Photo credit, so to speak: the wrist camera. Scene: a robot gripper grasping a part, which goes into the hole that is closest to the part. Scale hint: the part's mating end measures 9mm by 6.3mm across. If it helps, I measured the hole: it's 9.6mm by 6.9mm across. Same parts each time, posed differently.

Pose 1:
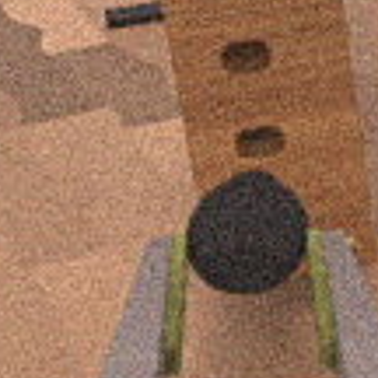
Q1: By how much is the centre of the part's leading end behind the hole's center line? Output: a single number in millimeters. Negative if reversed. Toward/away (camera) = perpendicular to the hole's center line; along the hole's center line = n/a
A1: 2.3

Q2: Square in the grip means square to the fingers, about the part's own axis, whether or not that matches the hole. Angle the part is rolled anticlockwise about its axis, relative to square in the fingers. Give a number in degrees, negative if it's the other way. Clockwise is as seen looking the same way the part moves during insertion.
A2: 0

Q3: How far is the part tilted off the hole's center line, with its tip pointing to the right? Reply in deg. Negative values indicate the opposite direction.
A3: 4

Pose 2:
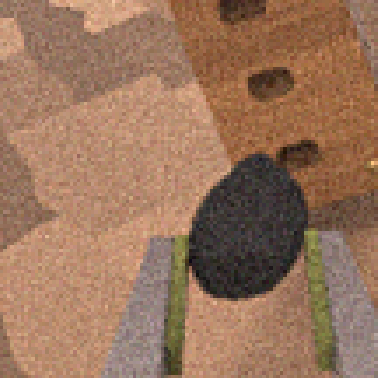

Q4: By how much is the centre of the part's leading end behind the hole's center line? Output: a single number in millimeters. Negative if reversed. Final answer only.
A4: 3.1

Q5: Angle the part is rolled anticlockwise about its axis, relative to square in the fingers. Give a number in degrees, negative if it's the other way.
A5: 19

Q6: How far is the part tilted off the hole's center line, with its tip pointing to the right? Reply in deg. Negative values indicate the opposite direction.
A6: 5

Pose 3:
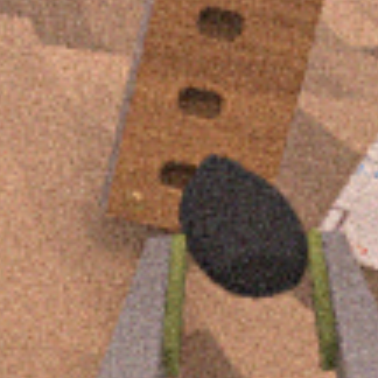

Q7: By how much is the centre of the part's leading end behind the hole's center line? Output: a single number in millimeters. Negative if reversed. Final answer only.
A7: -1.3

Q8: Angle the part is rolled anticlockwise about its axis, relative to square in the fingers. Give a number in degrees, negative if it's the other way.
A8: -11

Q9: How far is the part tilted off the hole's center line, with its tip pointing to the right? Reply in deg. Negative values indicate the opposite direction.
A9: -12

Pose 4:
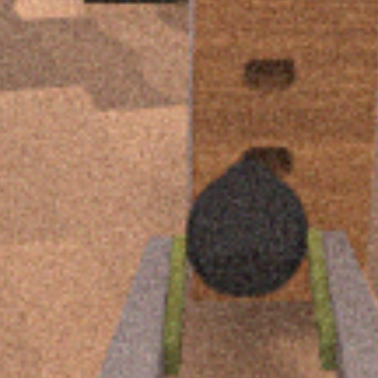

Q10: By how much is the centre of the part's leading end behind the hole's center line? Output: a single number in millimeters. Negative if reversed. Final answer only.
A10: -0.4

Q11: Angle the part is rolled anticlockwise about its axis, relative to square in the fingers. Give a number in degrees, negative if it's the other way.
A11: 0

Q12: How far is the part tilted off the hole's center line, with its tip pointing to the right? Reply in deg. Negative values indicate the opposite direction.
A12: 2

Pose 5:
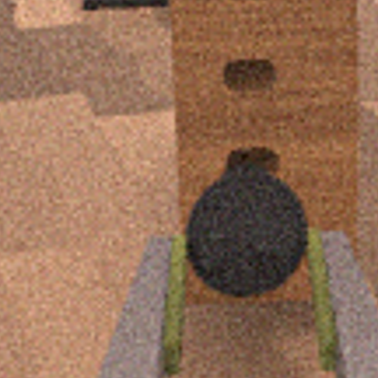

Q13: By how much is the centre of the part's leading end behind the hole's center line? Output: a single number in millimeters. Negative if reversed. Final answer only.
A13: 0.3

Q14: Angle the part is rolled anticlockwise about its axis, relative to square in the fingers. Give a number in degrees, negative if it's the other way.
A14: 7

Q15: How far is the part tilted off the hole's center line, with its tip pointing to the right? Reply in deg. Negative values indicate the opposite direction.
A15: 0
